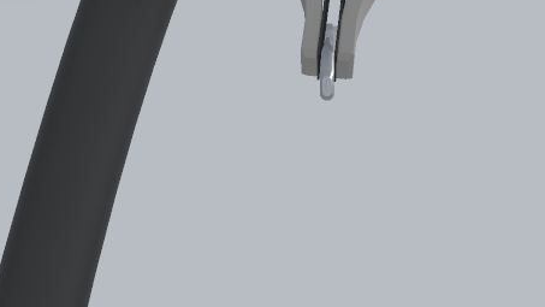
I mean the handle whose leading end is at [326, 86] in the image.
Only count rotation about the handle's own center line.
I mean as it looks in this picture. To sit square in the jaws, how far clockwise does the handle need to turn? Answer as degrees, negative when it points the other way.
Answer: 6
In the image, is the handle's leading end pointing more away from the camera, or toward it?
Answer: toward
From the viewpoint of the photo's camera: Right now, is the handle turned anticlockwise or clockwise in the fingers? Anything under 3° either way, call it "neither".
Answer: anticlockwise
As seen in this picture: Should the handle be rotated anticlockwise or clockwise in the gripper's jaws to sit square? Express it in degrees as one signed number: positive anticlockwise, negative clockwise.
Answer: -6
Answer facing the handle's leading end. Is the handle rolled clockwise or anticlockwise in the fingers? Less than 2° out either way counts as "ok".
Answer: anticlockwise
